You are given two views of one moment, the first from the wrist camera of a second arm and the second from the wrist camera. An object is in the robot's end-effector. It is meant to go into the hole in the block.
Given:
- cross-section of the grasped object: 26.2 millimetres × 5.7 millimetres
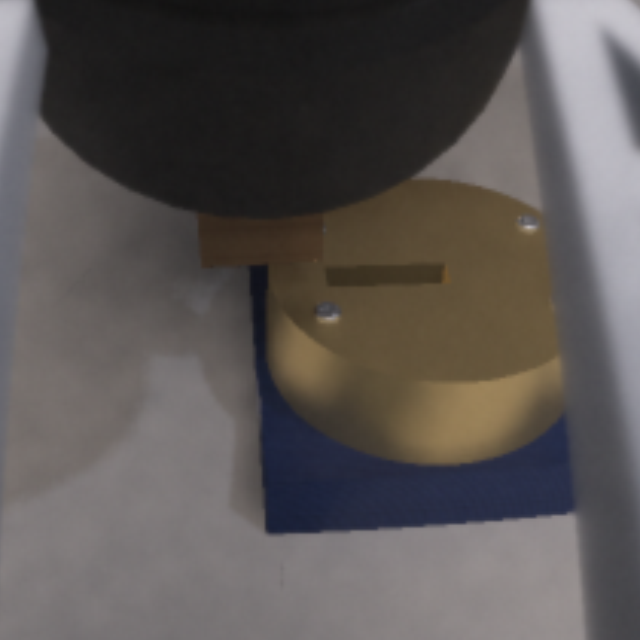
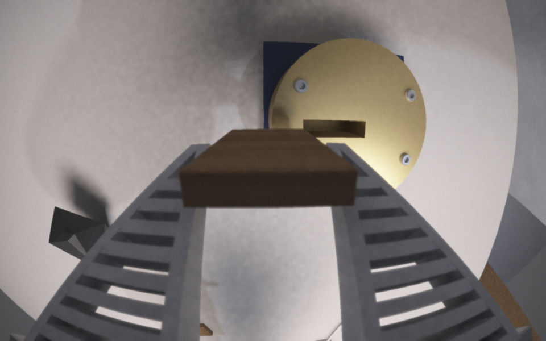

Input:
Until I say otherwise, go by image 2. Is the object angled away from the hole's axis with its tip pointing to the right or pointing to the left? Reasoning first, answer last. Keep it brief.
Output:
Tip at [268, 136]
50 mm back along its center line: [268, 179]
If it were straight, that would be at [283, 179]
The difference has a component of 15.4 px to the left
At about 6.13 px/mm, that's 15.4 / 6.13 = 2.5 mm
Its rear end leans asin(2.5 / 50) = 3° that way, so its tip points to the right
Final answer: Right

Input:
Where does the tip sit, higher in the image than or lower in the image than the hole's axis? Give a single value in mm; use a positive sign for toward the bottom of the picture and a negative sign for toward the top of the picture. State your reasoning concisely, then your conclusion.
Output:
Tip at [268, 136], hole at [335, 128]
Gap along the axis ≈ 7.4 mm
Pushed straight in, it lands at [267, 133]
Its miss has a component of 5.3 px toward the bottom of the picture
Scale that way ≈ 2.45 px/mm
Offset = 5.3 / 2.45 = 2.2 mm
Final answer: 2.2
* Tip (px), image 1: [261, 257]
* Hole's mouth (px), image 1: [387, 275]
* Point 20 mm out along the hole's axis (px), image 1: [395, 201]
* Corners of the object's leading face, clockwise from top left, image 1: [200, 252], [320, 245], [323, 261], [201, 268]
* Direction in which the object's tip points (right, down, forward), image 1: [0.01, 0.86, 0.50]
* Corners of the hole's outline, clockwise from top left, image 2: [303, 119], [365, 121], [364, 138], [302, 137]
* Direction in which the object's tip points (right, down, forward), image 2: [-0.02, -0.28, 0.96]
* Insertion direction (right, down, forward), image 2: [-0.07, -0.28, 0.96]
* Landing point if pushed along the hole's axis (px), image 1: [261, 283]

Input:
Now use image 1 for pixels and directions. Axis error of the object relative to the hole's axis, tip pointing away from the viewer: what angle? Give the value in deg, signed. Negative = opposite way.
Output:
0
